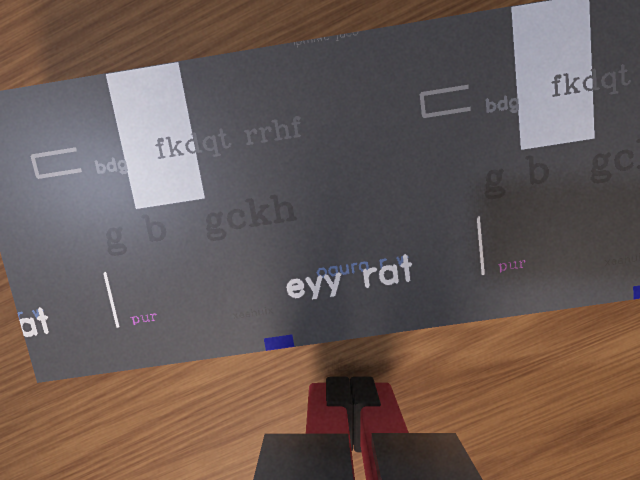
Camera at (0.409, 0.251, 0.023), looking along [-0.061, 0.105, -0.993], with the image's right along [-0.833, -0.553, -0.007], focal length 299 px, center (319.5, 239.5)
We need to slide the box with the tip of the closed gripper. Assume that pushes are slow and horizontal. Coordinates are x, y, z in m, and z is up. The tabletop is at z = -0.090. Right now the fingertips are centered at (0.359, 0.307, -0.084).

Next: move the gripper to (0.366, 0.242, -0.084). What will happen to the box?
It slides, and turns counterclockwise by about 20° (seen from above).
